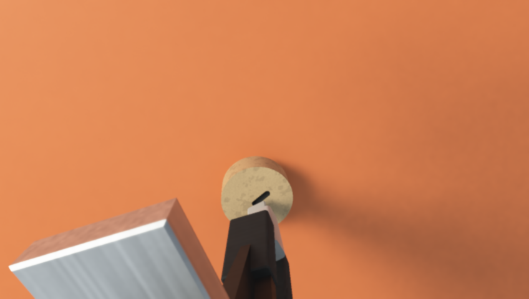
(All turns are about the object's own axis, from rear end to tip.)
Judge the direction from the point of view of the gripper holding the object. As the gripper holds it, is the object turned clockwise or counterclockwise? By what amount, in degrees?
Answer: counterclockwise, 8°
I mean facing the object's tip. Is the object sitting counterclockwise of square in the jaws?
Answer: no
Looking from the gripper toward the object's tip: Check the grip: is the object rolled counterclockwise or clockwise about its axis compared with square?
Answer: counterclockwise
